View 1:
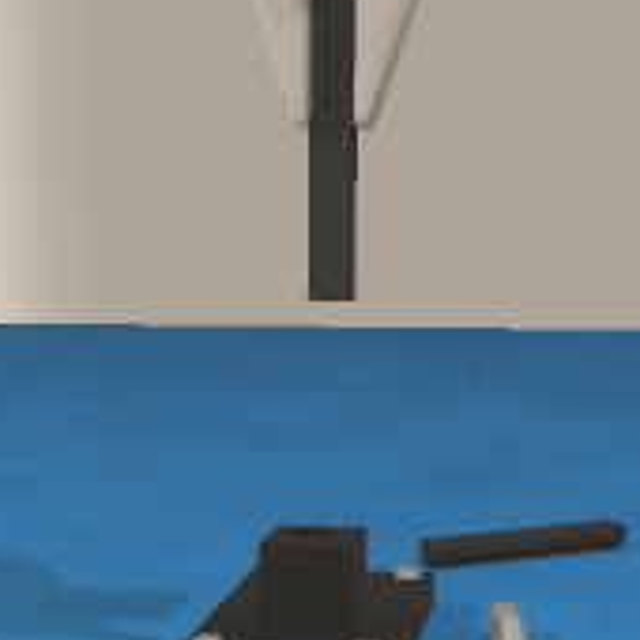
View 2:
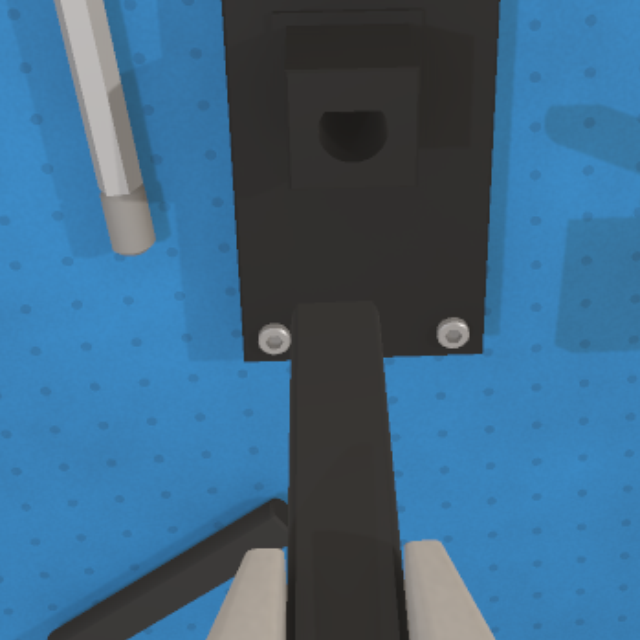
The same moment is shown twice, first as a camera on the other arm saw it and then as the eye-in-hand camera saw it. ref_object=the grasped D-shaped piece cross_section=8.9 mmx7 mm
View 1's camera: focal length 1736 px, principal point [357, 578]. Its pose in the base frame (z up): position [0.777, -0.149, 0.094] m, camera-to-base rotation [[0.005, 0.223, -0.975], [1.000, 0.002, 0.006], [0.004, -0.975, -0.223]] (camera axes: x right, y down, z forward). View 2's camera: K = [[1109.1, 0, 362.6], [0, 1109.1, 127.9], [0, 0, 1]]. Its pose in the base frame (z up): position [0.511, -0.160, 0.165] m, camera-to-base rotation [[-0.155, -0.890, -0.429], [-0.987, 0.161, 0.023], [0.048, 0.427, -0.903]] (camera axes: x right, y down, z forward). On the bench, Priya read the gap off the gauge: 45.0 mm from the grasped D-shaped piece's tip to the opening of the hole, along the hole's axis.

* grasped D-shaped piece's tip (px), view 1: [331, 301]
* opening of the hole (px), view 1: [313, 534]
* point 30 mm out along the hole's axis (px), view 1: [313, 380]
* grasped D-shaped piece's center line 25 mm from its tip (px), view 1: [333, 165]
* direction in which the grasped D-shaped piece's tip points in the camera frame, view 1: [-0.02, 0.99, 0.16]
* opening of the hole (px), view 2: [353, 131]
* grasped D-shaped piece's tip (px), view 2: [335, 318]
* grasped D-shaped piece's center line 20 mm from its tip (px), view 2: [341, 467]
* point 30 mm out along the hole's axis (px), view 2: [363, 244]
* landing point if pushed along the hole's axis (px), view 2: [326, 128]
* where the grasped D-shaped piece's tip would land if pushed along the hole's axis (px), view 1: [331, 535]
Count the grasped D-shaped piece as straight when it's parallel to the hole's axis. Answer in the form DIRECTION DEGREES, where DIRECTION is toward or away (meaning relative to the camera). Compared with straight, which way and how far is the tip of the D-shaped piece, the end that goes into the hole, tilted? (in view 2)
toward 4
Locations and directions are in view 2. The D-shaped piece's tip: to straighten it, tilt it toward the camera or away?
Away, by 4°.
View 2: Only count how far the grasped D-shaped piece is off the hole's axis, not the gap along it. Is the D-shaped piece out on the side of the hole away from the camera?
No
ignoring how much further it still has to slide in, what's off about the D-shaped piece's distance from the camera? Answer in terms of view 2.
it's too close
